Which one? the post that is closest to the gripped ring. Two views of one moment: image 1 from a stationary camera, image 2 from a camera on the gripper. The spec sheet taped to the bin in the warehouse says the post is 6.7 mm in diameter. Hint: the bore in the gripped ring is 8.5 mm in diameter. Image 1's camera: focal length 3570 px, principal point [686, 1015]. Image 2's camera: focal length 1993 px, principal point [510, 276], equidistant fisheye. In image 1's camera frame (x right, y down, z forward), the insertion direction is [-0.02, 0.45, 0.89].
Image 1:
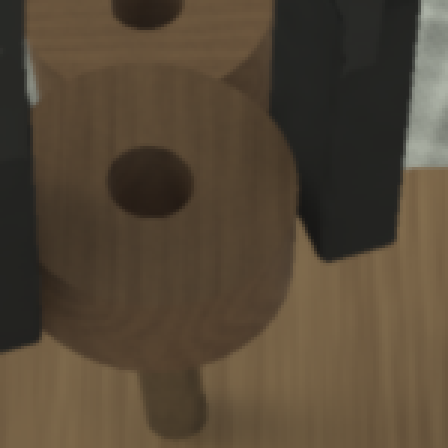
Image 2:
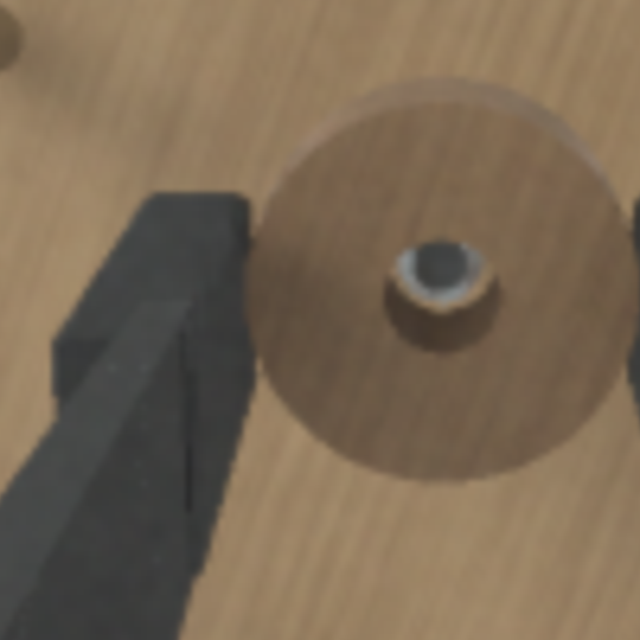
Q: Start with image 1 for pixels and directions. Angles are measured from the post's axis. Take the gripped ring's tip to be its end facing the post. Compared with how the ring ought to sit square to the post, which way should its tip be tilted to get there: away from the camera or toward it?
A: Toward it
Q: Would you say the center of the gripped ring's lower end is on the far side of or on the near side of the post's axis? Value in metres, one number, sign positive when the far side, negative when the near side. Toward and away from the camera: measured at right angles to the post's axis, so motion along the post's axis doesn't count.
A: +0.0009
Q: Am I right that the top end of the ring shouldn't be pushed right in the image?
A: Yes
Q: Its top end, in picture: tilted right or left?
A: right
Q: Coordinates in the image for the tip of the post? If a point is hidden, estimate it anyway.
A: [151, 273]
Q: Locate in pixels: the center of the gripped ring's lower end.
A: [150, 253]
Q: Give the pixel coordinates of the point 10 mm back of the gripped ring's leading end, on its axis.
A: [150, 194]
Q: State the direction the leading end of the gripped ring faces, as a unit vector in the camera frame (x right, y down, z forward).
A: [-0.14, 0.39, 0.91]
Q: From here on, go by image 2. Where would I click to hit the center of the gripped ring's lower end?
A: [442, 257]
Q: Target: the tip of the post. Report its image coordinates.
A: [439, 263]
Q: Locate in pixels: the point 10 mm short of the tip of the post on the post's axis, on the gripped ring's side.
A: [428, 283]
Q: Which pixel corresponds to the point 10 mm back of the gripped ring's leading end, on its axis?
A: [442, 291]
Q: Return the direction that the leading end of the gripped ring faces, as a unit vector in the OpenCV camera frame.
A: [-0.03, -0.26, 0.97]
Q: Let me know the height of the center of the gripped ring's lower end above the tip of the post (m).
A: 0.0020 m
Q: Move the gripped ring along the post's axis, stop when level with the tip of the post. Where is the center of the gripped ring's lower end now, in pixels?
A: [444, 253]
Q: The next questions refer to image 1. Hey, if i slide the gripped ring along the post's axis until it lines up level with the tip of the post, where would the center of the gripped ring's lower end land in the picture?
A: [152, 266]
